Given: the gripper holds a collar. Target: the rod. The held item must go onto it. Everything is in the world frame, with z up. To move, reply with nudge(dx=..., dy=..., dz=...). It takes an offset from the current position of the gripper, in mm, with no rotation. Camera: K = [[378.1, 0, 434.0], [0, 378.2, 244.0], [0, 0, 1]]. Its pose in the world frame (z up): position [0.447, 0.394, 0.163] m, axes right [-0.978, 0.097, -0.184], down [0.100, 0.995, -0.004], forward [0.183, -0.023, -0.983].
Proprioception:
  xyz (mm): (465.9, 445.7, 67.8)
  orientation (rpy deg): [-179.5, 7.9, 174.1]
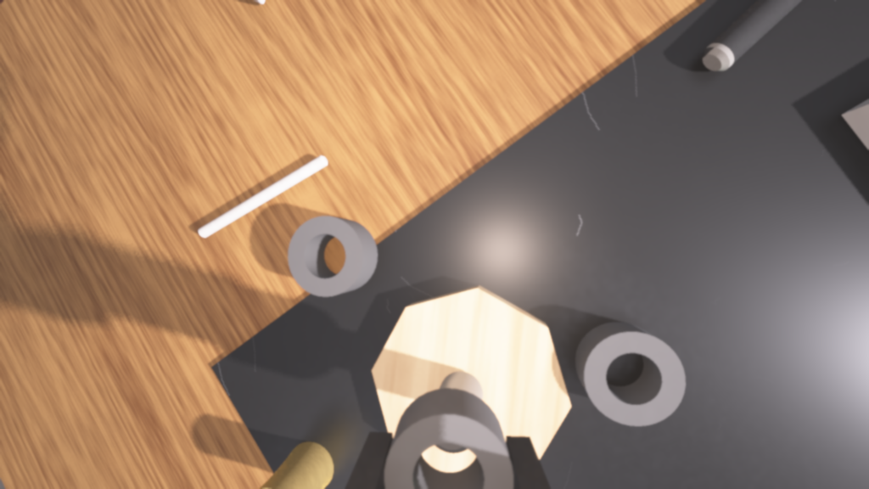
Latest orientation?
[-179.5, 7.9, 174.1]
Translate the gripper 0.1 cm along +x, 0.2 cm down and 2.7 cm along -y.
nudge(dx=1.0, dy=-27.0, dz=-2.0)
